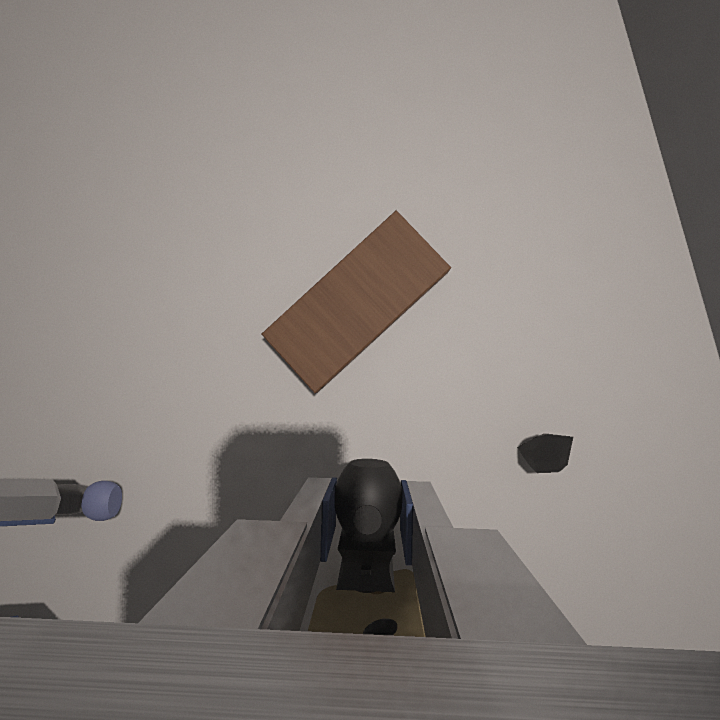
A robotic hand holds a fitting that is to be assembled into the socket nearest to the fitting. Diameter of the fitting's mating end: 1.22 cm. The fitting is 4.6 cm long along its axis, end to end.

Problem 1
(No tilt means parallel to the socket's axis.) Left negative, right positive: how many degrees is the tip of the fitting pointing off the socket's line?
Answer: -15°
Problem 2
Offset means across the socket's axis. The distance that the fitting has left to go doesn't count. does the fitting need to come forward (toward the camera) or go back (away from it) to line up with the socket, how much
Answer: forward, 2.4 mm
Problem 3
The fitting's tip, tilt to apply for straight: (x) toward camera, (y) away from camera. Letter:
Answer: x
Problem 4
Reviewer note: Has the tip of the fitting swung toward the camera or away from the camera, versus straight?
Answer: The tip has swung 3° away from the camera.
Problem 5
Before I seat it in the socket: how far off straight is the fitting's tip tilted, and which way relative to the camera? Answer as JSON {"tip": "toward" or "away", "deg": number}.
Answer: {"tip": "away", "deg": 3}
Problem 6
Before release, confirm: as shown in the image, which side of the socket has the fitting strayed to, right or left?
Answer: Left
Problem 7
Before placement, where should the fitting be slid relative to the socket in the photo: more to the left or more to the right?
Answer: It should be slid more to the right.
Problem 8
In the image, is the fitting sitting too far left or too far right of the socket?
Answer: Left
